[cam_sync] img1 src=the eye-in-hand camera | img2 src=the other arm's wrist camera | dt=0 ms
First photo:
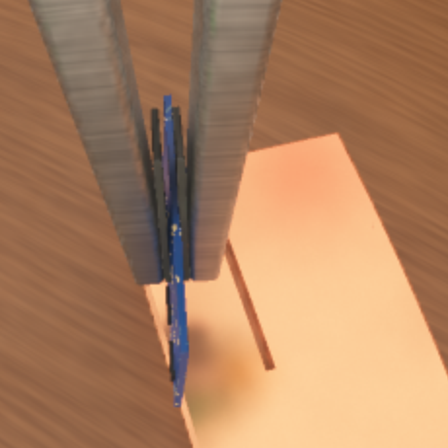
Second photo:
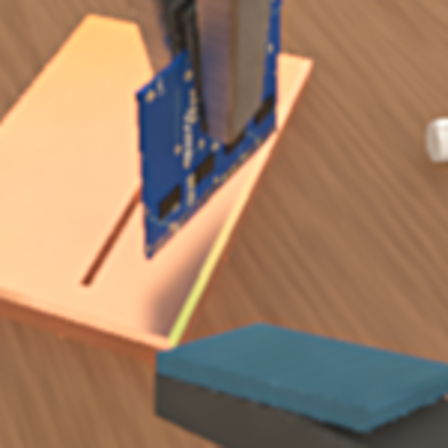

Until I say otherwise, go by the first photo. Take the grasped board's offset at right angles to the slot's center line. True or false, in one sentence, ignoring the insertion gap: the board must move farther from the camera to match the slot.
True, it must move farther from the camera.
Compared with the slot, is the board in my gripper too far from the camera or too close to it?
It's too close to the camera.
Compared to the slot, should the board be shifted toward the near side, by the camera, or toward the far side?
Toward the far side, 11.7 mm.
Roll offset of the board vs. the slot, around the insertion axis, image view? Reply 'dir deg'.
cw 13
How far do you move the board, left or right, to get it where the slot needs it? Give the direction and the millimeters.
16.9 mm right
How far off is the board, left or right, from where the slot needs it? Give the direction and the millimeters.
16.9 mm left
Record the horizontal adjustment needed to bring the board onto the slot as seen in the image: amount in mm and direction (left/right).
16.9 mm right
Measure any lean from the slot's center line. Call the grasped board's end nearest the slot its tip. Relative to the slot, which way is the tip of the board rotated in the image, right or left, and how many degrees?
Left, 2 degrees
